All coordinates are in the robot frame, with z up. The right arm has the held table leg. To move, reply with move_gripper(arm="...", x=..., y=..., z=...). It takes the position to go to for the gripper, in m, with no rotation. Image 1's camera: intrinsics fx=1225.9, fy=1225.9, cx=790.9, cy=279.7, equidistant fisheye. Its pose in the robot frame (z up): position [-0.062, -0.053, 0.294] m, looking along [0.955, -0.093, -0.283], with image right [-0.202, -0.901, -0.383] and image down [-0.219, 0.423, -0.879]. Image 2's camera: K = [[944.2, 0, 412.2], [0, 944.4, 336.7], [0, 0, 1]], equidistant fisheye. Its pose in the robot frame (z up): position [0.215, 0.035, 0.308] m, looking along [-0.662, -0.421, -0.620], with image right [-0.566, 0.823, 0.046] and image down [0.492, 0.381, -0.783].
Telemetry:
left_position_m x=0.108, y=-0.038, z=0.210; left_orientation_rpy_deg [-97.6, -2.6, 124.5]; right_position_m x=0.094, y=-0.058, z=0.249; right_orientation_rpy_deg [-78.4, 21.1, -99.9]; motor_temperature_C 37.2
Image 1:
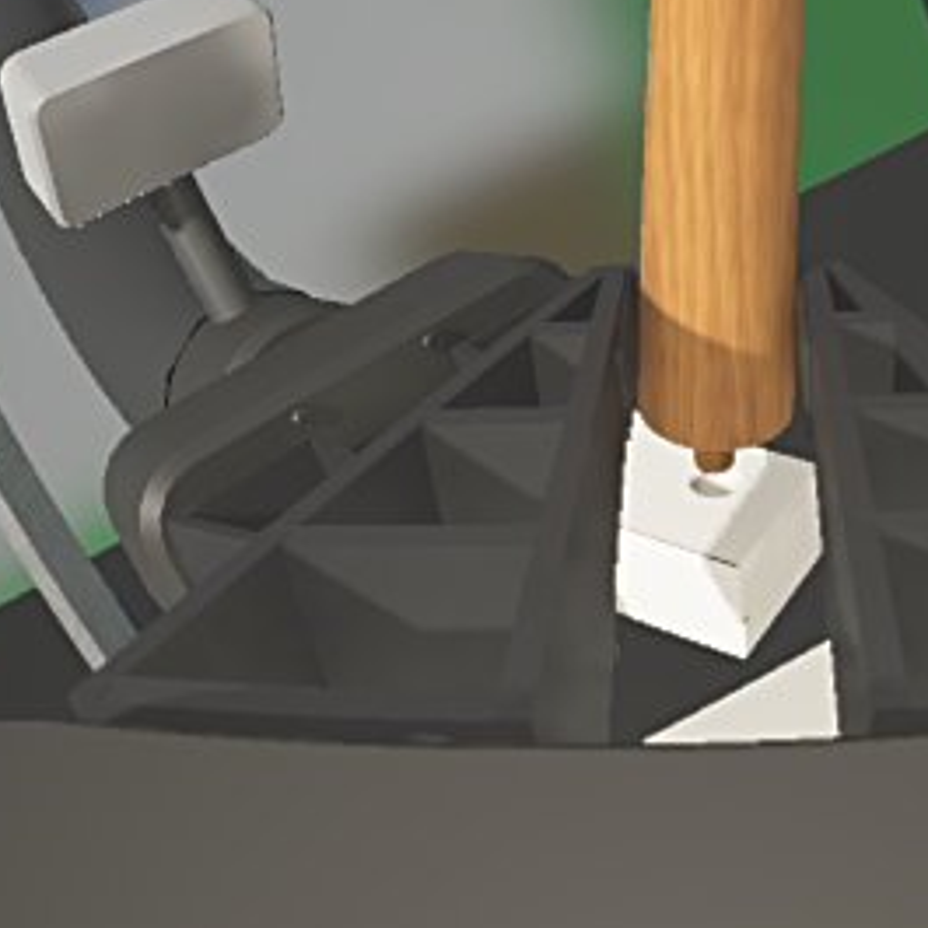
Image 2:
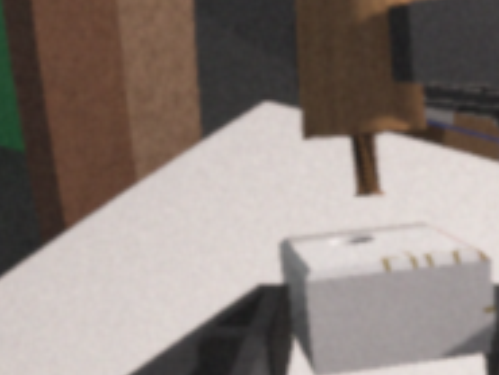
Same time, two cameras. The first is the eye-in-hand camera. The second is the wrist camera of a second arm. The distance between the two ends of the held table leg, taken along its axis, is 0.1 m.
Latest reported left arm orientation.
[-97.6, -2.6, 124.5]
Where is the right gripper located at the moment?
x=0.094, y=-0.058, z=0.249
